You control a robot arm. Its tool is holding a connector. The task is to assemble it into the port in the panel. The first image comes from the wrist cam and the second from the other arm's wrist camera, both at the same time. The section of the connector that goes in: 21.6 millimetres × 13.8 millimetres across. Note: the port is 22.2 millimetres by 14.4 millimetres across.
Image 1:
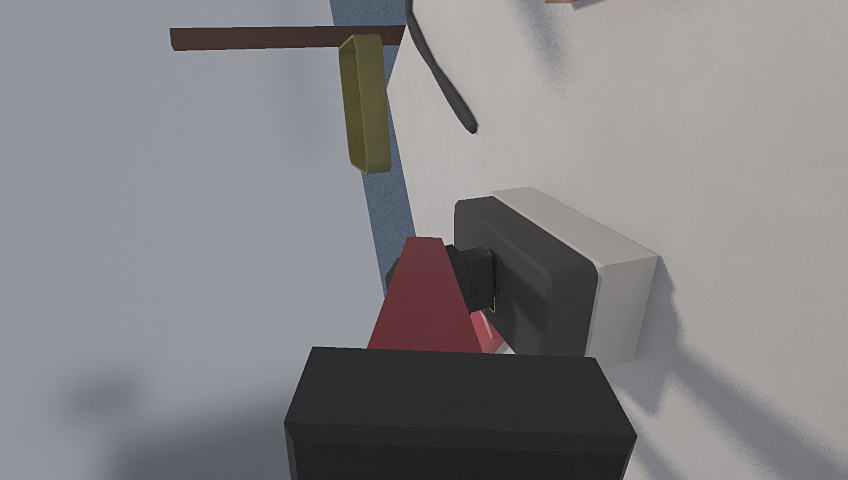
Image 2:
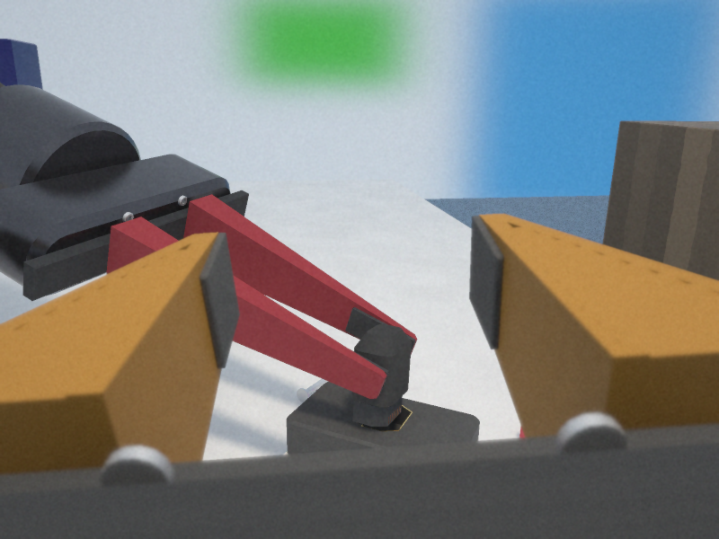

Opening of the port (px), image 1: [486, 278]
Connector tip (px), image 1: [485, 272]
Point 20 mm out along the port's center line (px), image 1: [438, 287]
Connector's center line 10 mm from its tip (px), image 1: [460, 279]
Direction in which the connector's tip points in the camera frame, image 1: [0.94, -0.24, 0.23]
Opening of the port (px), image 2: [389, 417]
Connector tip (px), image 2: [379, 415]
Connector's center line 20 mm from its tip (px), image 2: [381, 370]
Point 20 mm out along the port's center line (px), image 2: [390, 374]
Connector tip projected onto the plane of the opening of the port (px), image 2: [378, 420]
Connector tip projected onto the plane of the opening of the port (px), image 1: [490, 271]
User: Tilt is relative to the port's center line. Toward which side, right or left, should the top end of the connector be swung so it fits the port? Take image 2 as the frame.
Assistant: left
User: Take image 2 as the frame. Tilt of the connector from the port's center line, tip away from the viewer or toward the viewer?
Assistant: Toward
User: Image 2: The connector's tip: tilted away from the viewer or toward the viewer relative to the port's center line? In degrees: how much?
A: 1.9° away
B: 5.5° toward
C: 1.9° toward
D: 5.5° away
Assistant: B
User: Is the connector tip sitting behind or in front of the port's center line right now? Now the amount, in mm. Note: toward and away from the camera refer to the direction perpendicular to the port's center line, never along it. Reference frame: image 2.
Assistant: 3 mm in front
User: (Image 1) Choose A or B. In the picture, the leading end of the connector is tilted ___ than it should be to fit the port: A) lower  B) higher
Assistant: B
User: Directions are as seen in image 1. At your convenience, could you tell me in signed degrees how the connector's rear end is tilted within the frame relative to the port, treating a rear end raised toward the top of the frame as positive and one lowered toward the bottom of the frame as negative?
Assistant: -5.1°
